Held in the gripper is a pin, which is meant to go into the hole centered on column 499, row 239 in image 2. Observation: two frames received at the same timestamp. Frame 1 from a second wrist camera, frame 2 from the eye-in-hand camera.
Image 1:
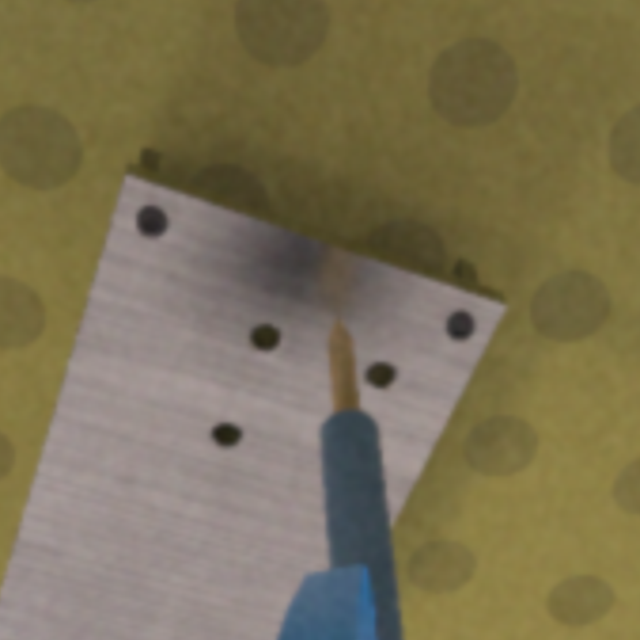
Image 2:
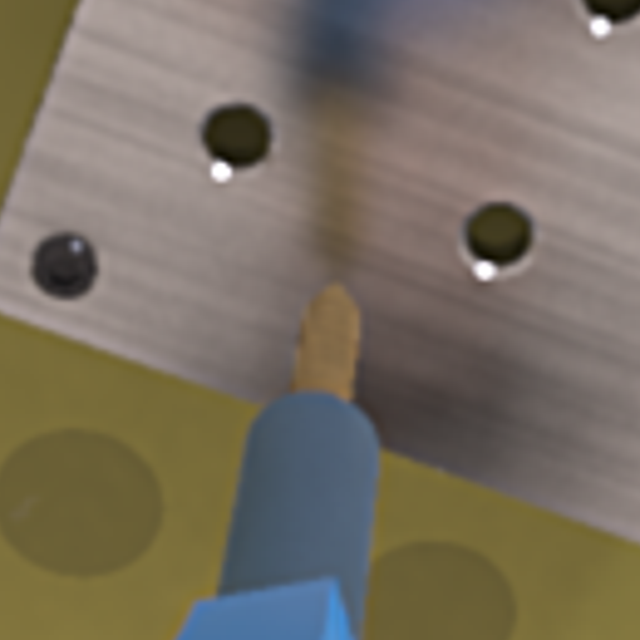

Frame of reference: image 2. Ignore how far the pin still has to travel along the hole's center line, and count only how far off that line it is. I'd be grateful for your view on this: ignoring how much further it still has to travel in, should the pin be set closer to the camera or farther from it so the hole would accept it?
closer

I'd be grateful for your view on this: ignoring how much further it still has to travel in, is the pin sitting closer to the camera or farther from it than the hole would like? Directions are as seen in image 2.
farther

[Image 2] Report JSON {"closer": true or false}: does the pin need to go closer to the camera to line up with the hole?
{"closer": true}

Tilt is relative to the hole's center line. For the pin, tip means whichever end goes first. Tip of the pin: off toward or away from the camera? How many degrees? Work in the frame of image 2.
Away, 4.4°

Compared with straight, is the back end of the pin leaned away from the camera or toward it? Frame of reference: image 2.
Toward the camera

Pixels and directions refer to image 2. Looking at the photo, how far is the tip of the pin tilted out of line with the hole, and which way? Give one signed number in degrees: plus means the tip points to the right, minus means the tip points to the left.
1.8°

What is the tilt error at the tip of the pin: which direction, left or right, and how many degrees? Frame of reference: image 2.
Right, 1.8°

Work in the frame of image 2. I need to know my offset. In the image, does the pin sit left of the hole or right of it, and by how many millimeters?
Left of it, 11.6 mm

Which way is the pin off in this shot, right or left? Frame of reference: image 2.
It's off to the left.
